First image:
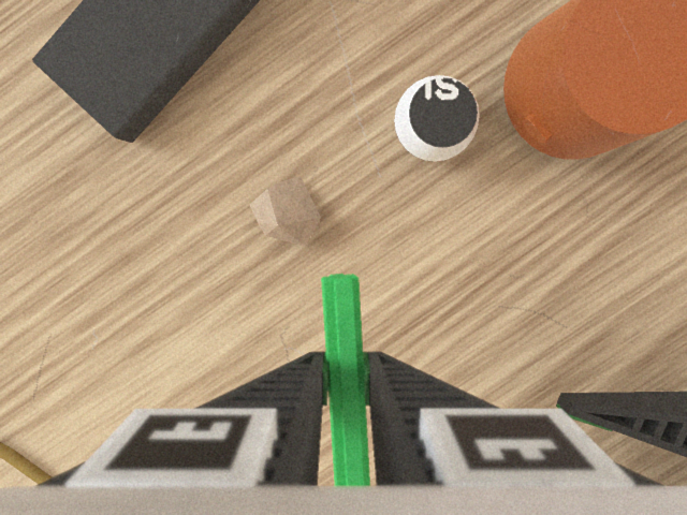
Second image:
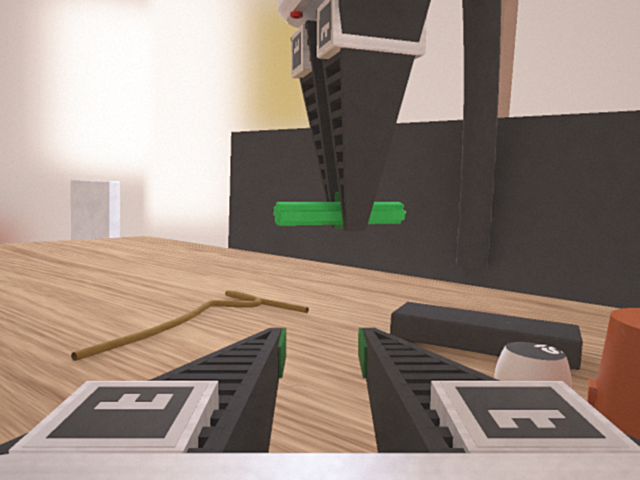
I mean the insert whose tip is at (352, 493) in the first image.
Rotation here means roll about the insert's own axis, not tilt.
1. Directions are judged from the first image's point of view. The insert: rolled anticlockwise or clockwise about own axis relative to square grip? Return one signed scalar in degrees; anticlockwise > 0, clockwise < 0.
+13

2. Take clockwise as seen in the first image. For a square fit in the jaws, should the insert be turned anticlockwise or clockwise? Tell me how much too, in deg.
13 deg clockwise

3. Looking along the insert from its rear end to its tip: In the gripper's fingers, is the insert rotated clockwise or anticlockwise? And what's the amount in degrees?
13 deg anticlockwise
